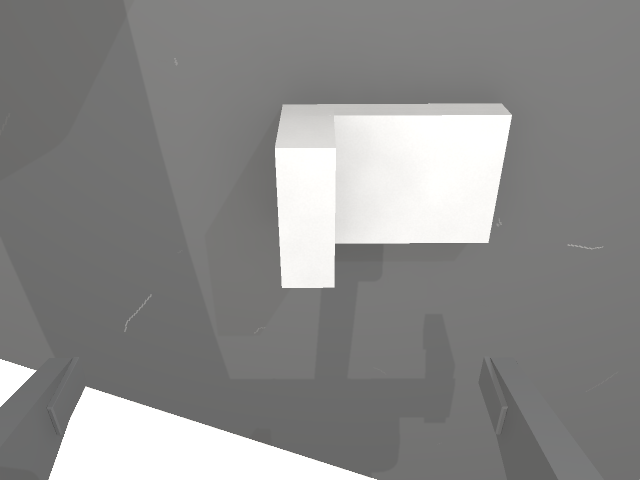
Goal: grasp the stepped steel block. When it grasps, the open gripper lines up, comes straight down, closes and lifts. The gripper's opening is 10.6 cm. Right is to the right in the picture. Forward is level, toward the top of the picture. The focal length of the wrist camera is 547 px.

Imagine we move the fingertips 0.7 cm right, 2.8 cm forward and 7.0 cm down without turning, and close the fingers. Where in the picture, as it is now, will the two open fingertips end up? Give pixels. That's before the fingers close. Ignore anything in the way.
[160, 165] and [464, 165]

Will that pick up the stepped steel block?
Yes

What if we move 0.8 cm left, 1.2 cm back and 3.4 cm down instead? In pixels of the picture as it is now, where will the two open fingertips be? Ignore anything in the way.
[106, 323] and [426, 323]

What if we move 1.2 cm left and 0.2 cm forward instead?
[38, 364] and [438, 364]

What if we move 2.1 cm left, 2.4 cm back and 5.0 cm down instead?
[92, 319] and [380, 318]

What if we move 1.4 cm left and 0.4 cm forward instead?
[28, 358] and [431, 357]

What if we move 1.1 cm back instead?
[93, 399] and [474, 399]

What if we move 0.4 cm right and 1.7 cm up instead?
[75, 420] and [515, 419]
